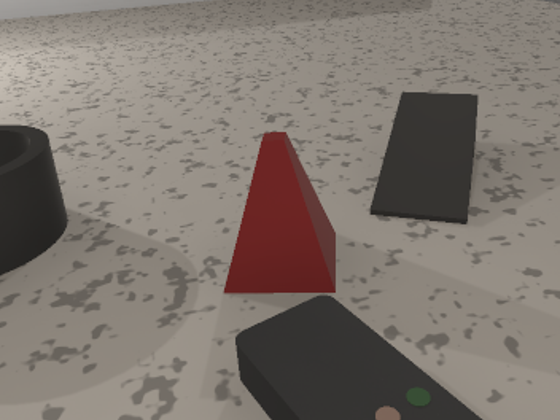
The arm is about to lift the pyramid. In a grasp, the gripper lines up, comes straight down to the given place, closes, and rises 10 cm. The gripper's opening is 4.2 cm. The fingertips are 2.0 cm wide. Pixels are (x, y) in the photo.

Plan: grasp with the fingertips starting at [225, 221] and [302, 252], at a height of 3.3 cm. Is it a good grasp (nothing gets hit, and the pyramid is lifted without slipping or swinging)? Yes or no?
No
